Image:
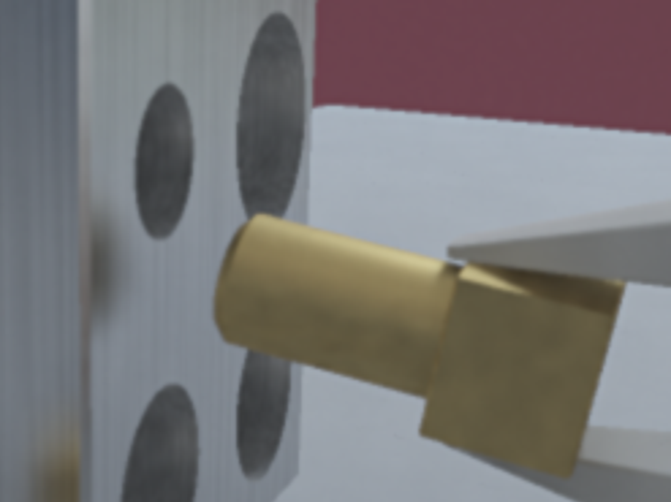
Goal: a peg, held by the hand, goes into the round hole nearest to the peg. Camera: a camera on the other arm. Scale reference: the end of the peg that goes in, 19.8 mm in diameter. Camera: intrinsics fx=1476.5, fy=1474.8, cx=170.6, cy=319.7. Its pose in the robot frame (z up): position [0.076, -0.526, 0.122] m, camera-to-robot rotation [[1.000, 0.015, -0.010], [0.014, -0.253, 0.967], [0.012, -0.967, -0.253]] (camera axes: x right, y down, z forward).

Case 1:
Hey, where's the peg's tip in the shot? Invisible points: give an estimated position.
[232, 275]

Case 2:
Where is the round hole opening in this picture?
[165, 162]

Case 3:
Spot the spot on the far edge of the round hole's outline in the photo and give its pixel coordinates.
[193, 167]

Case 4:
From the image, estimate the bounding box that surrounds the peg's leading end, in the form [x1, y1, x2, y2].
[212, 224, 250, 326]

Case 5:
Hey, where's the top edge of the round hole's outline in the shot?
[172, 83]

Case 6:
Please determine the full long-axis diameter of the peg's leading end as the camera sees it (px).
106 px

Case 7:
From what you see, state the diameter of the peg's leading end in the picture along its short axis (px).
27 px

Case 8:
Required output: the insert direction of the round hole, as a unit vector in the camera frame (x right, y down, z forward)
[-0.93, -0.11, 0.36]

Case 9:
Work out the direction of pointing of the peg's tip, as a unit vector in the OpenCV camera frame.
[-0.92, -0.26, 0.28]

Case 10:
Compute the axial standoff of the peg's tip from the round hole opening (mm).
10.8 mm

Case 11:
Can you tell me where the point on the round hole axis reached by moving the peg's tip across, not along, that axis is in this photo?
[234, 167]

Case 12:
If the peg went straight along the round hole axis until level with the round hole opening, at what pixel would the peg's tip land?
[164, 268]

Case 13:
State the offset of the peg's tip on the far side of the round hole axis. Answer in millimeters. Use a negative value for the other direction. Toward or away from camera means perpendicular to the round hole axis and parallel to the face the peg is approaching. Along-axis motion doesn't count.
3.3

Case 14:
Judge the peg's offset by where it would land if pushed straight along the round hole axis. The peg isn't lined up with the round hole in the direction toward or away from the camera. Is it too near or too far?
Too far

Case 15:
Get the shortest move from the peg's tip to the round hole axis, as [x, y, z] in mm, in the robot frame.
[-0.1, -0.1, 16.1]

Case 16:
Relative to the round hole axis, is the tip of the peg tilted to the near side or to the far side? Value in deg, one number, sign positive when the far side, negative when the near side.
-4

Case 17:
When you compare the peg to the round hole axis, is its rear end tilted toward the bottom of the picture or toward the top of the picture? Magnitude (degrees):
Down, 9°

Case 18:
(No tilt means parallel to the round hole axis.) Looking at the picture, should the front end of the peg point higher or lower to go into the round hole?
lower

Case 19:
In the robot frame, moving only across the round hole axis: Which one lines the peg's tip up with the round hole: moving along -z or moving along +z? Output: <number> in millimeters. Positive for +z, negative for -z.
16.1

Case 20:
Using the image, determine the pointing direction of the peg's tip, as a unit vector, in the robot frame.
[-0.93, 0.33, 0.17]

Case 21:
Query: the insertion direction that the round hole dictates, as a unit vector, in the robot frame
[-0.93, 0.36, 0.00]

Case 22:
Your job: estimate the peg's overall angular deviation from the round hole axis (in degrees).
10°
